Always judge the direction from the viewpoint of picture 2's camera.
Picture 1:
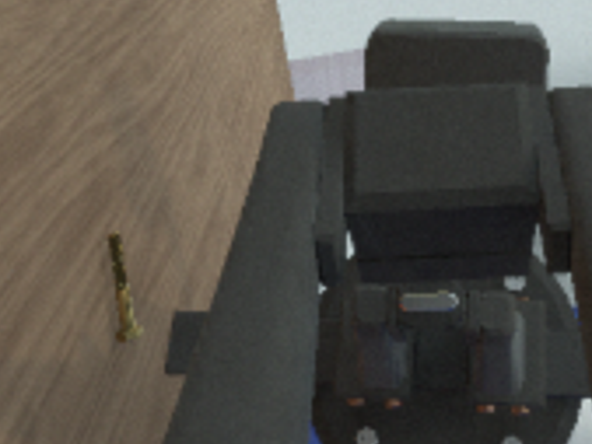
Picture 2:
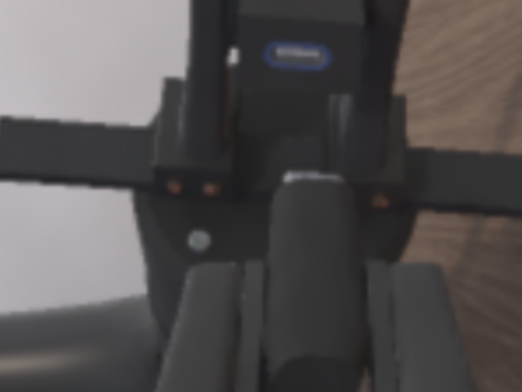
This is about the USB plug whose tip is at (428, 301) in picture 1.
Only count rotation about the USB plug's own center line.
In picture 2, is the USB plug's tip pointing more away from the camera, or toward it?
away
